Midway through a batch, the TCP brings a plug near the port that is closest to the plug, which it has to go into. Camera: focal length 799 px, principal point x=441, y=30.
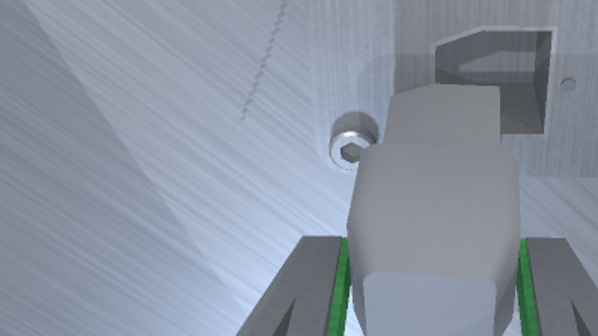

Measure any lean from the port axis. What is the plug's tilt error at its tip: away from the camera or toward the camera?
The tip is off by 6° toward the camera.

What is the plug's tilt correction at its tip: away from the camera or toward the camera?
The tip needs 6° away from the camera.

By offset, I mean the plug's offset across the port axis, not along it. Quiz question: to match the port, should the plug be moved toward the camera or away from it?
Toward it

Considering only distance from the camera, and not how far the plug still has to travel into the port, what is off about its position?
It is too far from the camera

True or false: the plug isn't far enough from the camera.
False

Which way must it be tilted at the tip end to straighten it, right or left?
left

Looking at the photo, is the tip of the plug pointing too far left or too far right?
It's pointing too far right.

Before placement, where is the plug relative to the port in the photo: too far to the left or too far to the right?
It's too far to the left.
